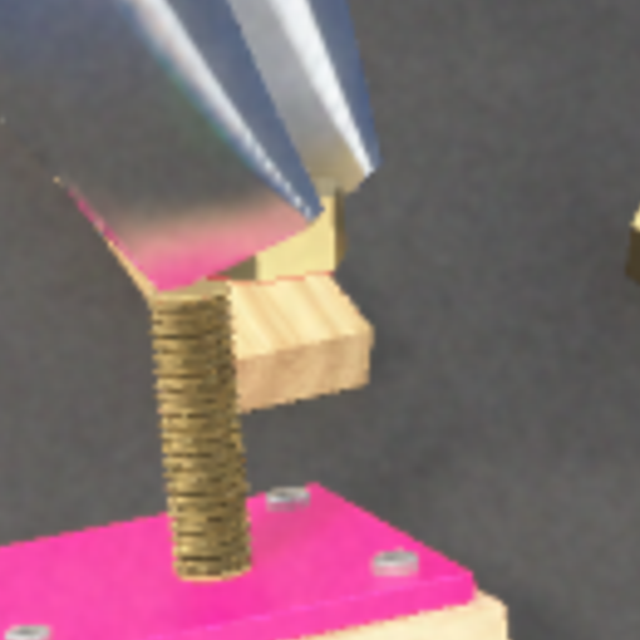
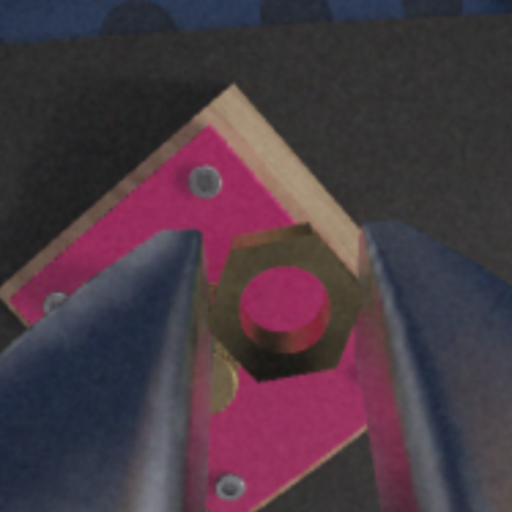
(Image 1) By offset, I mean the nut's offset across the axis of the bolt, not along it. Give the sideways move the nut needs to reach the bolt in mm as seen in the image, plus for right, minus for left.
-7.7 mm
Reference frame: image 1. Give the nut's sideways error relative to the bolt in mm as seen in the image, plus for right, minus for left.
+7.7 mm
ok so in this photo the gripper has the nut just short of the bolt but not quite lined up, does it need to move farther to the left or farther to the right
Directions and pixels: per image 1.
farther to the left
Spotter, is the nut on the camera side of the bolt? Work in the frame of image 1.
Yes
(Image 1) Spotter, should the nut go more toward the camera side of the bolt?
No
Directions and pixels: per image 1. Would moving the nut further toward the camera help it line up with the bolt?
No
